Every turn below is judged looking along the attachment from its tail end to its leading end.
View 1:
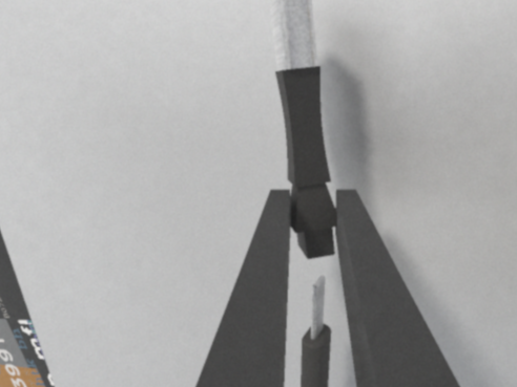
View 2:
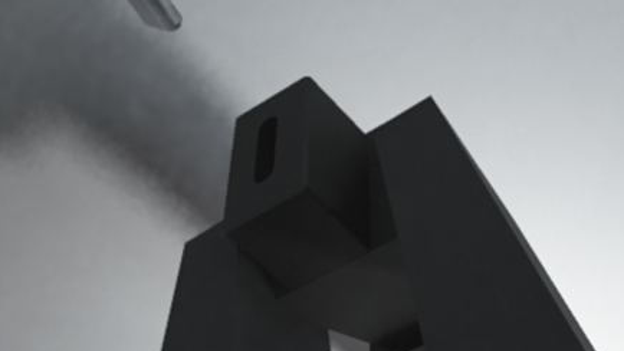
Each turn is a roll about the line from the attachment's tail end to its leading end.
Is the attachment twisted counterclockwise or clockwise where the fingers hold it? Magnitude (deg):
counterclockwise, 12°
